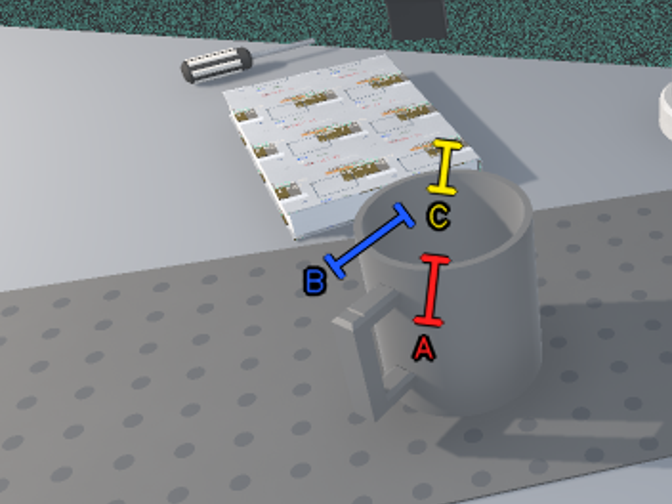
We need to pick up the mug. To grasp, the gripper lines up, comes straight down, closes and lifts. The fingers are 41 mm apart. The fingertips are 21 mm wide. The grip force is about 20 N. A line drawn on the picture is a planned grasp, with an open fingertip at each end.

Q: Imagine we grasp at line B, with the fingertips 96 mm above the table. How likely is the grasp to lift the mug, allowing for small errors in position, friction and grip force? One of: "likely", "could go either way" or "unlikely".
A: unlikely
